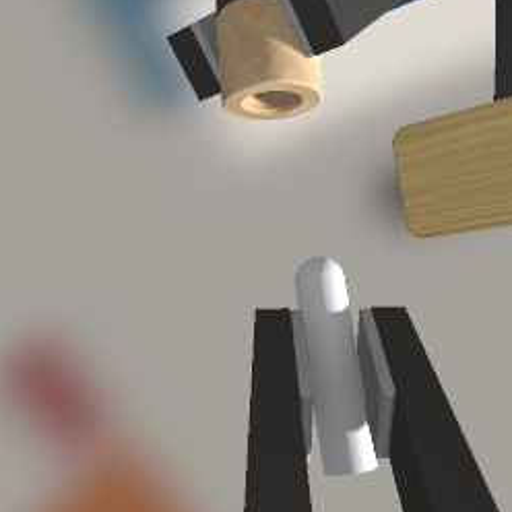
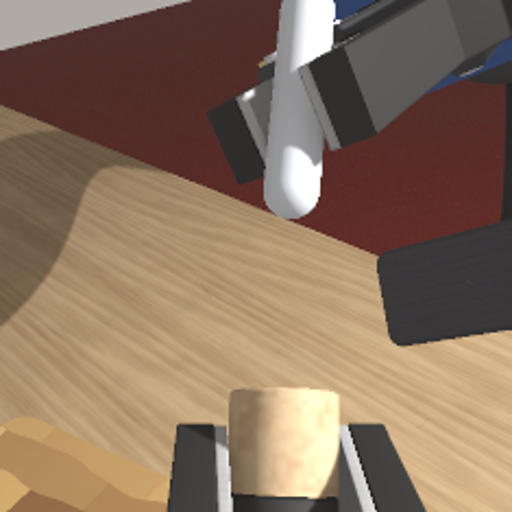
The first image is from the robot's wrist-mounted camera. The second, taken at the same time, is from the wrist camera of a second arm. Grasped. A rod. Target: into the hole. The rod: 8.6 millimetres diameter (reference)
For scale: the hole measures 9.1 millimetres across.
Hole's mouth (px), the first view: x=272, y=102
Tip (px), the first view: x=315, y=257
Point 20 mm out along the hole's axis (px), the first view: x=281, y=217
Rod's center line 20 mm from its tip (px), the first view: x=334, y=375
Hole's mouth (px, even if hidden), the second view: x=283, y=392
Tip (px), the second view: x=288, y=217
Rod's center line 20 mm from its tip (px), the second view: x=299, y=94
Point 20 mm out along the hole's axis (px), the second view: x=285, y=270
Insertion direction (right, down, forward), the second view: [-0.03, 0.98, -0.17]
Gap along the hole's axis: 25.9 mm
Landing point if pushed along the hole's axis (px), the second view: x=287, y=387
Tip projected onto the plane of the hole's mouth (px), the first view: x=303, y=115

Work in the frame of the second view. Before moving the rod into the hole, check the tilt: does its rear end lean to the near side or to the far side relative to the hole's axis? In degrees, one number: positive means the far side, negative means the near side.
-1

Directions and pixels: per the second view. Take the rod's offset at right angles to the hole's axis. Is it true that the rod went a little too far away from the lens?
No

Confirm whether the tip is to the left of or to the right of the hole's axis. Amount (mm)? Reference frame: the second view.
0.5 mm right

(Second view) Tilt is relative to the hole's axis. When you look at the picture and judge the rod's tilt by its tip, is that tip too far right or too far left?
The tip is too far left.

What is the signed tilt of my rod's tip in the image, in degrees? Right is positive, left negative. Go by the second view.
-4°

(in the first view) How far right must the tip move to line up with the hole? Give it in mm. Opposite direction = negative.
-5.2

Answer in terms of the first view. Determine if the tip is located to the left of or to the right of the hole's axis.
Right
